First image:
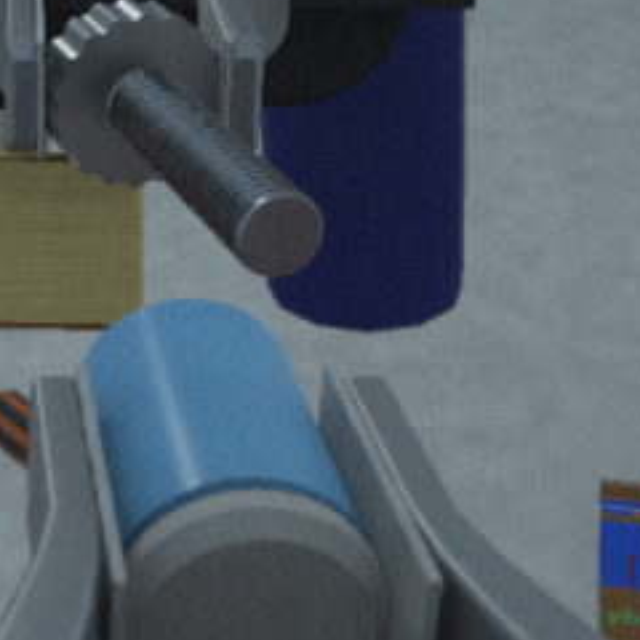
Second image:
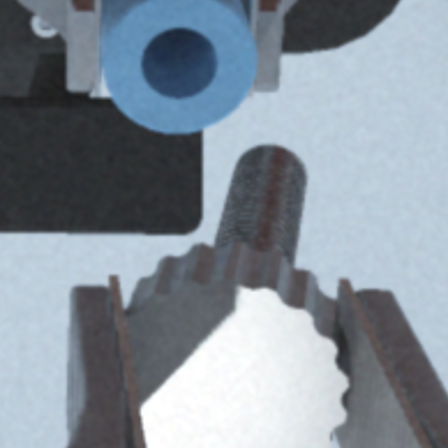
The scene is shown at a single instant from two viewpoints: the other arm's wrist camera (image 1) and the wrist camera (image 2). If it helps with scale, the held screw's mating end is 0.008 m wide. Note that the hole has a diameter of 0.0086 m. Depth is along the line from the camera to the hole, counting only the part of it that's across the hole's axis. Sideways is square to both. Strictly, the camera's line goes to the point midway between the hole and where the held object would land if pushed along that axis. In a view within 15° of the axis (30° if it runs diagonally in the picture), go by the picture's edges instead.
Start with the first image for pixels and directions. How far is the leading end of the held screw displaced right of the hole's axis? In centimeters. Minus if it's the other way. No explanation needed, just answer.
1.21
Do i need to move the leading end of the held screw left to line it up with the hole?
Yes
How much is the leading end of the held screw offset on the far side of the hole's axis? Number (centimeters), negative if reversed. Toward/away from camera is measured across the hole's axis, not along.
-0.48
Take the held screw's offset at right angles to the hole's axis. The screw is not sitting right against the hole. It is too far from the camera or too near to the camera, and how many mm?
Too near to the camera, by 4.8 mm.
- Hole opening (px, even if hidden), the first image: x=182, y=394
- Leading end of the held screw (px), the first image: x=281, y=236
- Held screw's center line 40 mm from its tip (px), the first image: x=124, y=85
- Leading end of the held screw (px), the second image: x=270, y=175
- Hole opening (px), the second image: x=179, y=63
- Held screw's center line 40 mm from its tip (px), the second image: x=226, y=377
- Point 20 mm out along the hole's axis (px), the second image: x=193, y=133
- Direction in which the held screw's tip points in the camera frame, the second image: [0.30, -0.34, 0.89]
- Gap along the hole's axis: 1.01 cm
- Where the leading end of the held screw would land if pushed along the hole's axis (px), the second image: x=258, y=138
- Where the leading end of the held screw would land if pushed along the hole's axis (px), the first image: x=308, y=290
